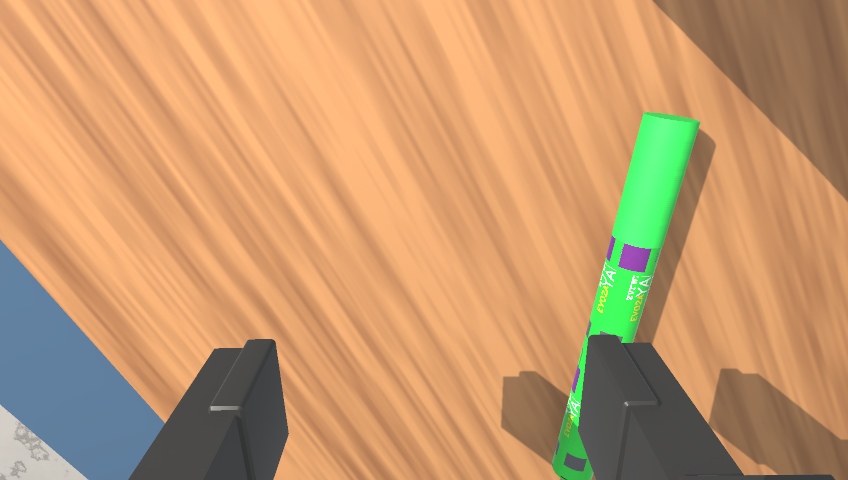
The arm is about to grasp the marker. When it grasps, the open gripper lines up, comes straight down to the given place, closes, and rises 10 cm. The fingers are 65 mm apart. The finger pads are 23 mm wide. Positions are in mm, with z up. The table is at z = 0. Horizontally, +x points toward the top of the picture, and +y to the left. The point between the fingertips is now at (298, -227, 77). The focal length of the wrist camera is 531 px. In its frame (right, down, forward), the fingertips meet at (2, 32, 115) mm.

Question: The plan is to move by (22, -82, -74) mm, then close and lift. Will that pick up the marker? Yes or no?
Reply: Yes

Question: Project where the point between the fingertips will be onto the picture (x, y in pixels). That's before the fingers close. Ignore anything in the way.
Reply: (678, 192)

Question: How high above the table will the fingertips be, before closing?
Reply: 3 mm

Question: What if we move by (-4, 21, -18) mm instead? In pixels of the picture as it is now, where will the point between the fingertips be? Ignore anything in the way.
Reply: (349, 355)

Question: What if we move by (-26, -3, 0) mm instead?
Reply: (445, 477)
